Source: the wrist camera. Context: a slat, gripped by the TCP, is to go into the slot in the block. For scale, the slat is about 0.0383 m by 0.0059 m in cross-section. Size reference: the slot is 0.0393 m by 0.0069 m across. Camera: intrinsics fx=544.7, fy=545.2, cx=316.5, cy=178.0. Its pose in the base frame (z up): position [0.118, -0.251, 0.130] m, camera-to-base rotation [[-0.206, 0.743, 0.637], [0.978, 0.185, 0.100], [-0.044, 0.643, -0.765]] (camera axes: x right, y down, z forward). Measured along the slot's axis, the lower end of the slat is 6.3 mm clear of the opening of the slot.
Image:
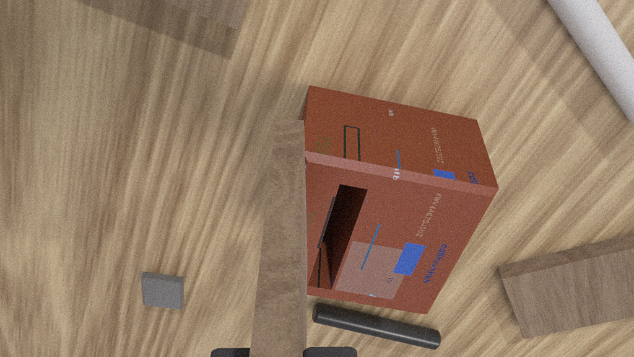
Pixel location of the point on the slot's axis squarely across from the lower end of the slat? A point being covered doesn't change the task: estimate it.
(334, 259)
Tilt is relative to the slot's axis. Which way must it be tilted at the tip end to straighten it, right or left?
right
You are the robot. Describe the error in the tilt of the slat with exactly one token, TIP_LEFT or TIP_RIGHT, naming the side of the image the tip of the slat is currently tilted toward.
TIP_LEFT
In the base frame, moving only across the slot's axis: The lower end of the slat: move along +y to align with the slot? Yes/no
yes
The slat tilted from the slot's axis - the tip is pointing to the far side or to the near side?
far side
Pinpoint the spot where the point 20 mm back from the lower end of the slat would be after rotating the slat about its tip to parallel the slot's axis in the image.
(285, 260)
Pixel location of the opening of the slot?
(335, 241)
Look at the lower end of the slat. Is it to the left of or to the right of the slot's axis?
left
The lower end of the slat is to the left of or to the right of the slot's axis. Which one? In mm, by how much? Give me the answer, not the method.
11.1 mm left
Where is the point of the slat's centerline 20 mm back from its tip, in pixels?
(290, 254)
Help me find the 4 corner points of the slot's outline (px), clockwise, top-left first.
(339, 184), (367, 189), (331, 289), (307, 285)
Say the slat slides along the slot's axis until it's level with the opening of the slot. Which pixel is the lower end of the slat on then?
(294, 176)
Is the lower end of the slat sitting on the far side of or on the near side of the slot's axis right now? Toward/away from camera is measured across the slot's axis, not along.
near side
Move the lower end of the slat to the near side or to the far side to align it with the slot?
far side
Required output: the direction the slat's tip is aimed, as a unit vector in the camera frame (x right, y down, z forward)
[-0.01, -0.57, 0.82]
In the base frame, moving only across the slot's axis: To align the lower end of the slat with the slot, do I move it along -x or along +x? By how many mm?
19.5 mm +x
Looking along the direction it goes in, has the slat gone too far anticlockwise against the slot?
Yes
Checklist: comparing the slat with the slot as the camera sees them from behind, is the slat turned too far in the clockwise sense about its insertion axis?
No
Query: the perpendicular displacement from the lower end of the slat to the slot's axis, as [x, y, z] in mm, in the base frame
[19.5, 14.3, 0.0]
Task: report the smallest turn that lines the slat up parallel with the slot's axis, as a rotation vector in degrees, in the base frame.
[2, 5, 0]
